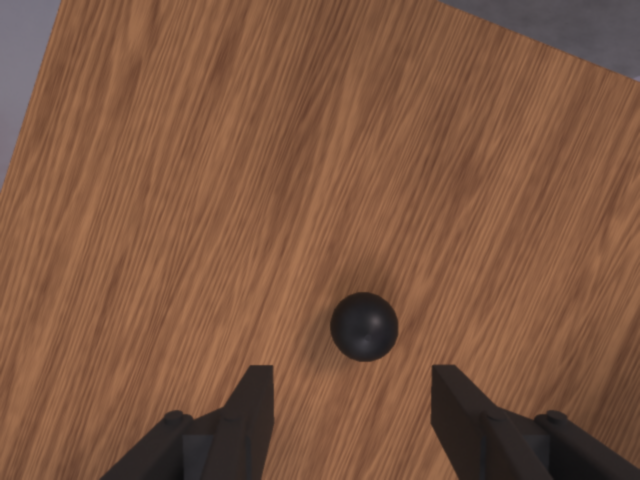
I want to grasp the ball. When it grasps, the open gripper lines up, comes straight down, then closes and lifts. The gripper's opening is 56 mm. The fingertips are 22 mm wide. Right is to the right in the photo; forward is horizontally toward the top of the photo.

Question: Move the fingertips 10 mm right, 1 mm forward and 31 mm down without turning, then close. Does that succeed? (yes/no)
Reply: no

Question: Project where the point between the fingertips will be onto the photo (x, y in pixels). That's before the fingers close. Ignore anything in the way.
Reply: (369, 357)

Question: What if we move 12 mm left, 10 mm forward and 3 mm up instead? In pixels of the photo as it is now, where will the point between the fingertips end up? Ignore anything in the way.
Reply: (319, 371)

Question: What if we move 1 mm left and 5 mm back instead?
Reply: (348, 407)

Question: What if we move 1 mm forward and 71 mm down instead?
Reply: (342, 330)
